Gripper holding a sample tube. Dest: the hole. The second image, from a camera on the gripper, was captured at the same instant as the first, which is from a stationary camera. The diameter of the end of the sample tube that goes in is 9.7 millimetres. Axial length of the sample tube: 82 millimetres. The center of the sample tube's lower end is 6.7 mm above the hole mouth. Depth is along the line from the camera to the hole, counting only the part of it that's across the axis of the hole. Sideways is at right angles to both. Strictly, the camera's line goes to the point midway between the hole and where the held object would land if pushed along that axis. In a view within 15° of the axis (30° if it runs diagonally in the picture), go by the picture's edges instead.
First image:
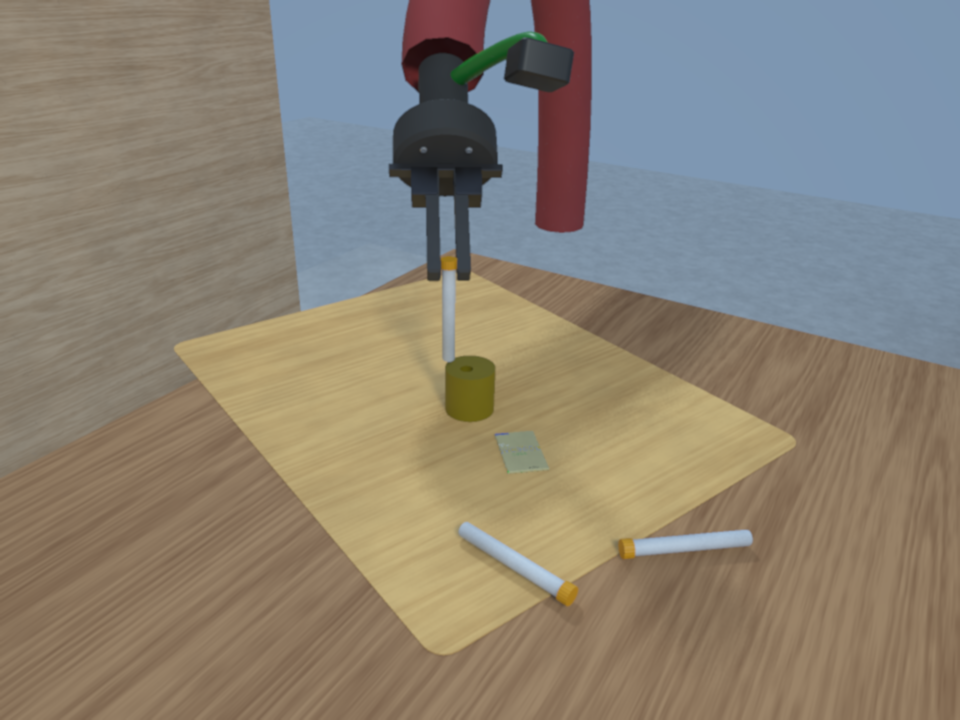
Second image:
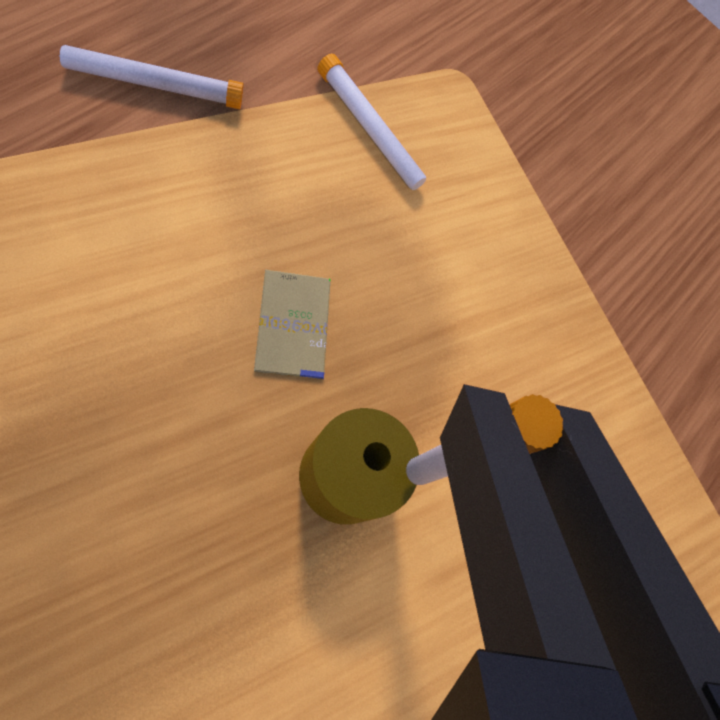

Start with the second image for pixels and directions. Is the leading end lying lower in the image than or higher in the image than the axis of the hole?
Lower
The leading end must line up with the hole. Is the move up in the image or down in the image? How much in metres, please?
Up, 0.011 m
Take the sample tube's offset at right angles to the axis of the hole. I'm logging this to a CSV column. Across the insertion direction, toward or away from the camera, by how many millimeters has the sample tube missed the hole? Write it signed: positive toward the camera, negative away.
-9
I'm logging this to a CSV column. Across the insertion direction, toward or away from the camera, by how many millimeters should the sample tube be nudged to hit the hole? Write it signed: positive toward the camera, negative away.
9
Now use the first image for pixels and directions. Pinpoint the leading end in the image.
(448, 359)
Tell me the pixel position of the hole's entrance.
(466, 368)
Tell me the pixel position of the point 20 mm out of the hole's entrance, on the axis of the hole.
(467, 345)
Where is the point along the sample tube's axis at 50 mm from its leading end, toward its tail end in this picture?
(448, 299)
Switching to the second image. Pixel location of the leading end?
(418, 471)
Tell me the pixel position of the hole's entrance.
(377, 456)
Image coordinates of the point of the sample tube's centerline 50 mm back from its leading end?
(477, 446)
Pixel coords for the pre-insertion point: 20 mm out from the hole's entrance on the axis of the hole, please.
(392, 446)
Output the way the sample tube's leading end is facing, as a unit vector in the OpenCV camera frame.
[-0.22, 0.32, 0.92]
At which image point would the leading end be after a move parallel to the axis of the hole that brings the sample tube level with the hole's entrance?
(412, 473)
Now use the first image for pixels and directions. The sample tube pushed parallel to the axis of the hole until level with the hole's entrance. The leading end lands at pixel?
(448, 366)
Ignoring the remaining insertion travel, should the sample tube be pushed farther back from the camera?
No.
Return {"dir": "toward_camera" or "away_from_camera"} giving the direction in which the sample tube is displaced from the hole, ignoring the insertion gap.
{"dir": "away_from_camera"}
